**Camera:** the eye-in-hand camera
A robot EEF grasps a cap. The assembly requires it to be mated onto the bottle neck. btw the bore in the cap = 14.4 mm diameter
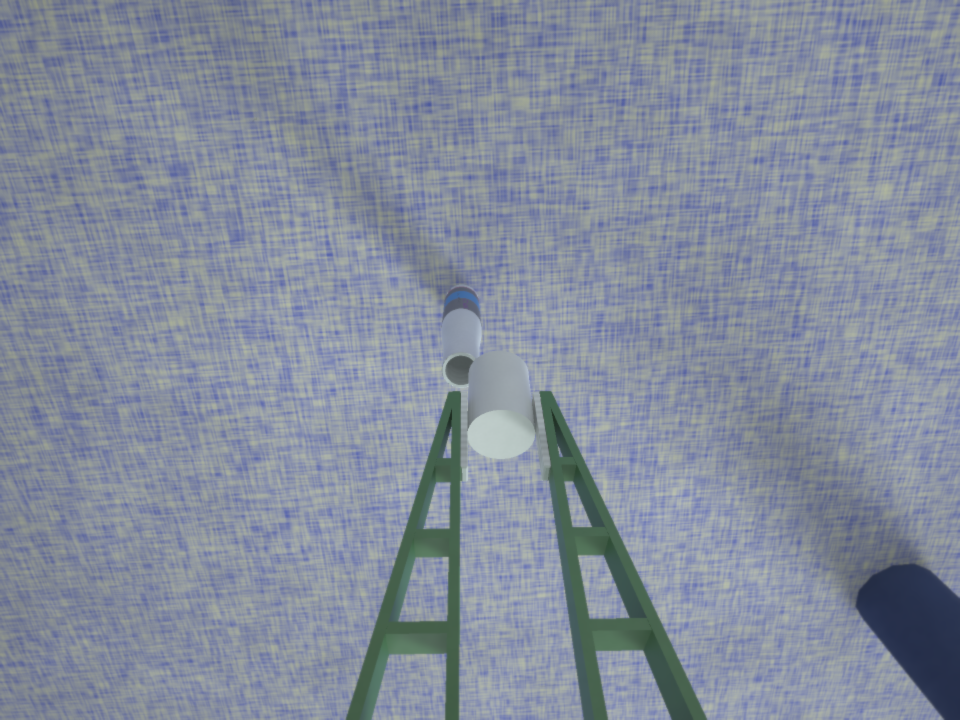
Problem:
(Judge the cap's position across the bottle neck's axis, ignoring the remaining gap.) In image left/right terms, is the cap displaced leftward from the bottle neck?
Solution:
No
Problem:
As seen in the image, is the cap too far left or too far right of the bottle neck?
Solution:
Too far right
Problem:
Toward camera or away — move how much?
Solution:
1.6 mm away from the camera.
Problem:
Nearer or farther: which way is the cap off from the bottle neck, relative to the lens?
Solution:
Nearer
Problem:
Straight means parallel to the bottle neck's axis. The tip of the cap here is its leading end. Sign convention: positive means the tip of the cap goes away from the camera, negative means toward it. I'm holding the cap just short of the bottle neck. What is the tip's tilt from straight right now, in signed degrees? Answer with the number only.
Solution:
-14.9
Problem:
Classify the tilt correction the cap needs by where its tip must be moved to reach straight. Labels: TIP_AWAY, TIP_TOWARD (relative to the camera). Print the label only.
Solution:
TIP_AWAY
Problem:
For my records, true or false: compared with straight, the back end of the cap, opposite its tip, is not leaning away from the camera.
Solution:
False
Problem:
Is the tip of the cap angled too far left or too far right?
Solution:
Too far right
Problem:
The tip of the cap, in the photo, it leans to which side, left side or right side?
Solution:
right
